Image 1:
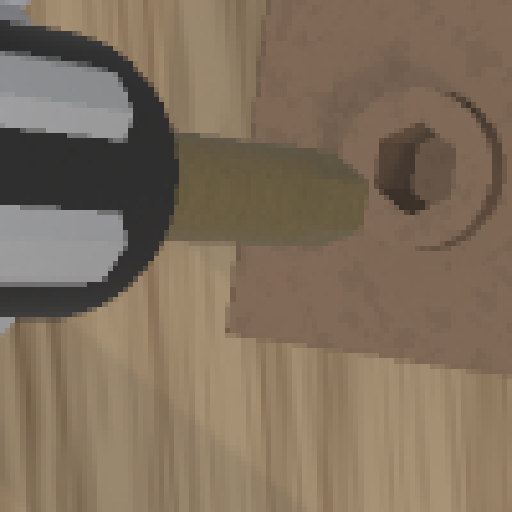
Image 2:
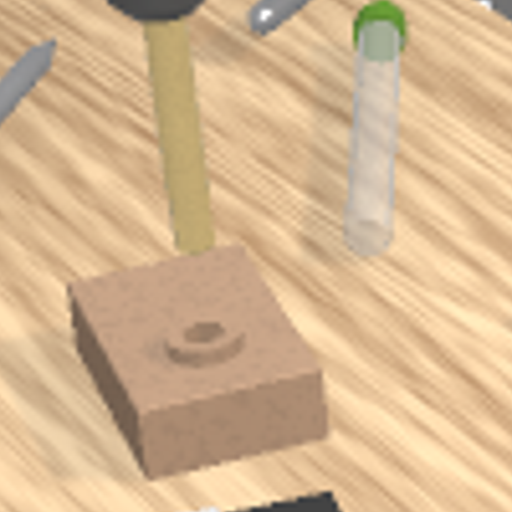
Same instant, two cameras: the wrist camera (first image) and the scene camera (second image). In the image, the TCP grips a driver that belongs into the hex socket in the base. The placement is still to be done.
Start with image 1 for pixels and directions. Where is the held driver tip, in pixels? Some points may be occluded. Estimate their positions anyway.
x=328, y=200
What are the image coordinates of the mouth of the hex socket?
x=415, y=168
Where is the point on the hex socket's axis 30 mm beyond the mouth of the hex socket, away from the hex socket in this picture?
x=266, y=149
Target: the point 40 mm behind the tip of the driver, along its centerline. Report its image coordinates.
x=84, y=178
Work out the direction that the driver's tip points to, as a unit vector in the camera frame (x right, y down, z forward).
[0.25, 0.00, 0.97]
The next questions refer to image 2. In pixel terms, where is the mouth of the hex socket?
x=202, y=332
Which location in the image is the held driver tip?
x=195, y=247
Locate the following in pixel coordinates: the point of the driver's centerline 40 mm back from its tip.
x=164, y=21
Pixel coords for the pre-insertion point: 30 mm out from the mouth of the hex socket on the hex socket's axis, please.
x=180, y=169
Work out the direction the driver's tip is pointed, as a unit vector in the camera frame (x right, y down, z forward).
[0.12, 0.86, 0.50]
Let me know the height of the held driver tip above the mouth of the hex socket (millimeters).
17 mm
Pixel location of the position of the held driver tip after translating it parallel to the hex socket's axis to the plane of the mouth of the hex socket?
x=207, y=340
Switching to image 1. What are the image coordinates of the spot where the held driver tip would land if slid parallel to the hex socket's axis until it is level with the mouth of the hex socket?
x=410, y=207
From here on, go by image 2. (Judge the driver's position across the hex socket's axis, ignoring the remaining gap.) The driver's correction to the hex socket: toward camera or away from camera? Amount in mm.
Away from camera, 3 mm.
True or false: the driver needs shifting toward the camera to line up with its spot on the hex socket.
False
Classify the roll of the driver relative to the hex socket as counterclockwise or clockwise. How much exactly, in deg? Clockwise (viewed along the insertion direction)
Clockwise, 3°
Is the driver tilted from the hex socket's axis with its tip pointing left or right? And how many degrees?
0°
